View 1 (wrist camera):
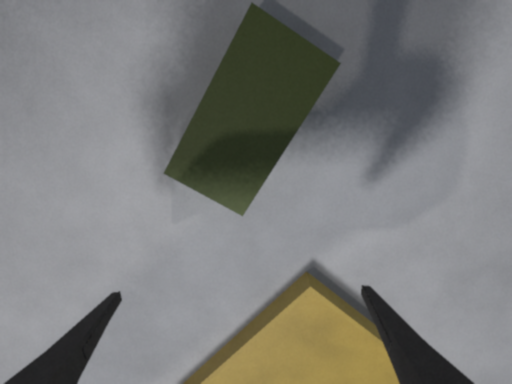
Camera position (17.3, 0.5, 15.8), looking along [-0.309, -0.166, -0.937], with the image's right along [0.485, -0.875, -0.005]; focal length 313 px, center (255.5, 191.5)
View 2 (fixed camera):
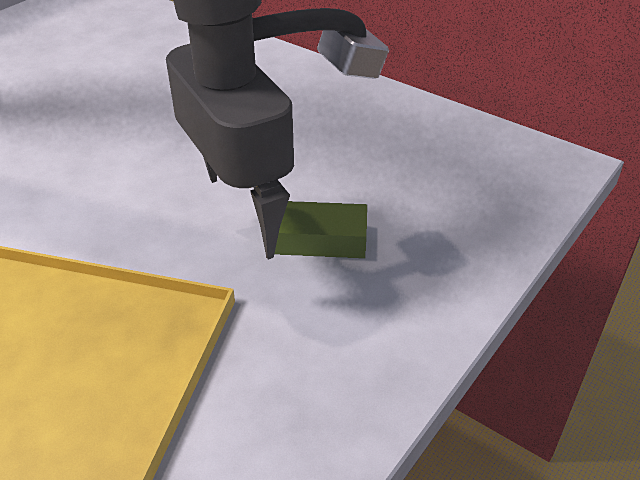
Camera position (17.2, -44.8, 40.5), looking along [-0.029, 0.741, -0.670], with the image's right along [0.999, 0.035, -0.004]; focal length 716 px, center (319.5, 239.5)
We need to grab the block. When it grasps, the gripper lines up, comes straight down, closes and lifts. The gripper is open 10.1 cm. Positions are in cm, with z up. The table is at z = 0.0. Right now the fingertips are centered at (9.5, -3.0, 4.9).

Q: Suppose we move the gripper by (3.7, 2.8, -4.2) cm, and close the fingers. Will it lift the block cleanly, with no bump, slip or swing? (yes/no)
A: yes

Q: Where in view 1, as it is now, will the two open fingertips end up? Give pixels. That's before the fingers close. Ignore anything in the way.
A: (128, 163) and (332, 157)

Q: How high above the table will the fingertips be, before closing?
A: 0.7 cm

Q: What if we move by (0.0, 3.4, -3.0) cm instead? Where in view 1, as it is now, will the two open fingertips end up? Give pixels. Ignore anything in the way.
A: (80, 227) and (284, 221)

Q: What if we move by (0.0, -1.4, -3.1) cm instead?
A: (170, 267) and (364, 261)

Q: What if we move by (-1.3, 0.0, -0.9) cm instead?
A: (118, 303) and (338, 298)

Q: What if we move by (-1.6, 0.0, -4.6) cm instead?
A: (143, 263) and (319, 258)

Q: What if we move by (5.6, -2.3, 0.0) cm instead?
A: (231, 213) and (500, 205)

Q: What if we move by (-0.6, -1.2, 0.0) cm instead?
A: (141, 315) and (375, 310)

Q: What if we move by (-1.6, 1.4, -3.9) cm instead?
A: (116, 259) and (300, 254)
